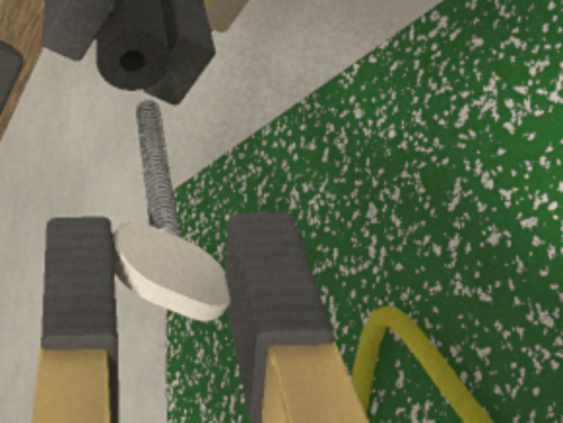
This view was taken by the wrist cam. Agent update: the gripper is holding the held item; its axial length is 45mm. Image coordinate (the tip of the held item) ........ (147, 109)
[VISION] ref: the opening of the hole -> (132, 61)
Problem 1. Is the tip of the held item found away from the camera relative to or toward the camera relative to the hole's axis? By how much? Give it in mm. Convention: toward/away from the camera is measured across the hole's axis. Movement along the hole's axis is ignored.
Away, 2.1 mm
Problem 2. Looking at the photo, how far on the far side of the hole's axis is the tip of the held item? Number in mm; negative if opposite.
+2.1
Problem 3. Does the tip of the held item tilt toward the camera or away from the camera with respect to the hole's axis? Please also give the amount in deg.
Away, 5°
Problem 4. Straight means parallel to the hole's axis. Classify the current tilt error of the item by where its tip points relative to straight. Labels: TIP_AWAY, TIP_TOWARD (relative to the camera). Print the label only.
TIP_AWAY
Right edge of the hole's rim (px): (145, 60)
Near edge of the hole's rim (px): (131, 51)
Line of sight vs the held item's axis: 31°
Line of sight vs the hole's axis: 32°
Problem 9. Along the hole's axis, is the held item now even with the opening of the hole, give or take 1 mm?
No
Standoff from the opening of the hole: 11.3 mm
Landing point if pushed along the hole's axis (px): (143, 71)
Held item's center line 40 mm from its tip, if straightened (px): (167, 295)
